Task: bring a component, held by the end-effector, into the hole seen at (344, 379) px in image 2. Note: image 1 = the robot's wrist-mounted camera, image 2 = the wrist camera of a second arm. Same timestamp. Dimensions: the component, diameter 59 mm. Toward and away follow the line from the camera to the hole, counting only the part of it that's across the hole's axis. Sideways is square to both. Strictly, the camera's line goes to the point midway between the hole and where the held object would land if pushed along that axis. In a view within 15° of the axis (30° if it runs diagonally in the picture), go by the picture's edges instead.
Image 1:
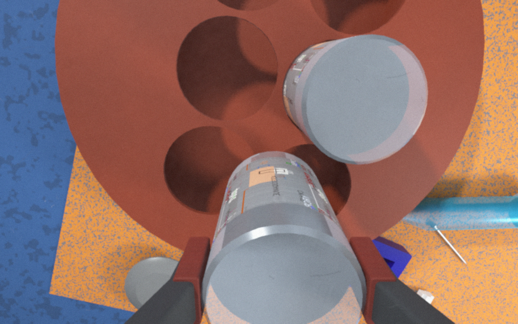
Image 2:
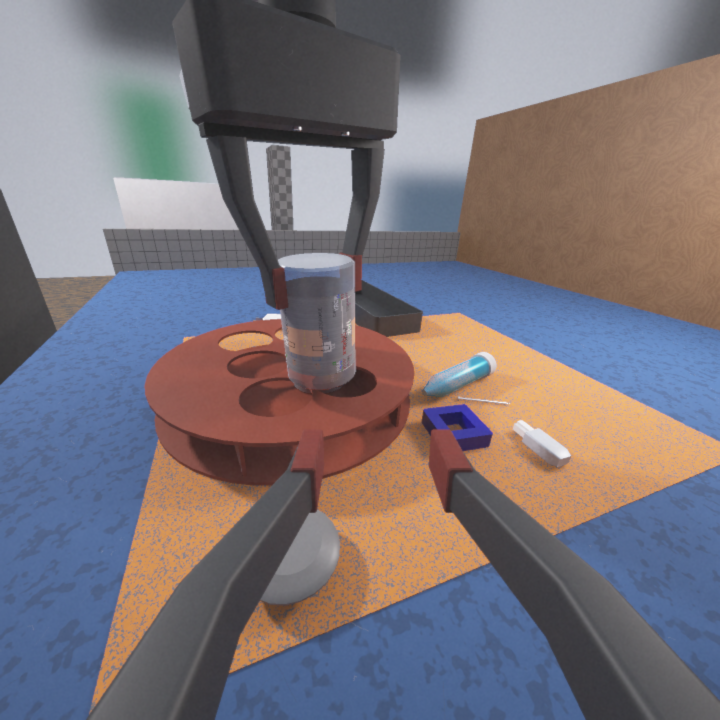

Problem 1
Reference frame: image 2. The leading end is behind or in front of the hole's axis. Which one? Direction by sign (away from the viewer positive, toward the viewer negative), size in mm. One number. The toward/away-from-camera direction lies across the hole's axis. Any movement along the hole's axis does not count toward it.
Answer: -13.4
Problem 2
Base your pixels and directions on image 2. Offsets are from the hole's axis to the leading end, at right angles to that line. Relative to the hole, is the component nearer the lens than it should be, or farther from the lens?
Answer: Nearer
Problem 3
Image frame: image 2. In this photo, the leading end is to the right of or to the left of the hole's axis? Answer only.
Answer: left
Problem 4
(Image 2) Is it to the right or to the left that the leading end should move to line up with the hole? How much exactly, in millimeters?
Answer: 20.7 mm right
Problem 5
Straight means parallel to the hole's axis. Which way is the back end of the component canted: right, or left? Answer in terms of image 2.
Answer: It's canted left.
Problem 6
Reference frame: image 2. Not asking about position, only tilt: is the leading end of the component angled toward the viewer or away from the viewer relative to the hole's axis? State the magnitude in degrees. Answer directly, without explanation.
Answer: 2° away
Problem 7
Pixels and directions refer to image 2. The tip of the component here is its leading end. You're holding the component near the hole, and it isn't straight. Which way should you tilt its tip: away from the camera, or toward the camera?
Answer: toward
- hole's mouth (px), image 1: (306, 187)
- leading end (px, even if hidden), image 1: (272, 195)
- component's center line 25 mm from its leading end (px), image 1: (274, 212)
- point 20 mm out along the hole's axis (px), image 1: (313, 199)
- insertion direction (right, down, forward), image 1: [-0.06, -0.29, 0.95]
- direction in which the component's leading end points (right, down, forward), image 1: [0.00, -0.29, 0.96]
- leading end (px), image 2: (322, 372)
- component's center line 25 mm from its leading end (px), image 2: (320, 347)
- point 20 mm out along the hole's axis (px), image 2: (345, 360)
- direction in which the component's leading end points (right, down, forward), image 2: [0.01, 0.88, 0.47]
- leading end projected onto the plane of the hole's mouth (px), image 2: (322, 386)
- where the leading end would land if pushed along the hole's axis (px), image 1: (270, 187)
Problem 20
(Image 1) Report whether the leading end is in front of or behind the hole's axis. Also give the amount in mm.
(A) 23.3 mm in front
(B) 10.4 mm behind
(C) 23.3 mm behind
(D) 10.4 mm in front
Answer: D
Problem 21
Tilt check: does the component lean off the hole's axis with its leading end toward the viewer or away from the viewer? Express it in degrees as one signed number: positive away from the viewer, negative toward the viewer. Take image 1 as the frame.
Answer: 1
